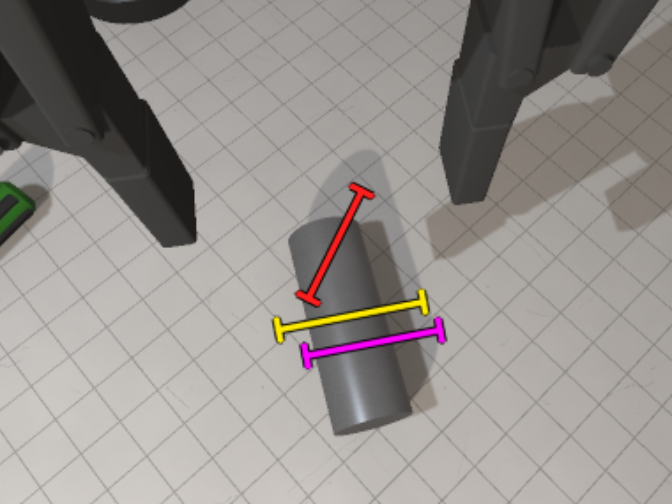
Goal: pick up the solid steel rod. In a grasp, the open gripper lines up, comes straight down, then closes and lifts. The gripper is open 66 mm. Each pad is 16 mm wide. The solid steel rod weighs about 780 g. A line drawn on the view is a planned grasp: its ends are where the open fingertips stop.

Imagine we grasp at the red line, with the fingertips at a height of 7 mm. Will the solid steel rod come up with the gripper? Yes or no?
No
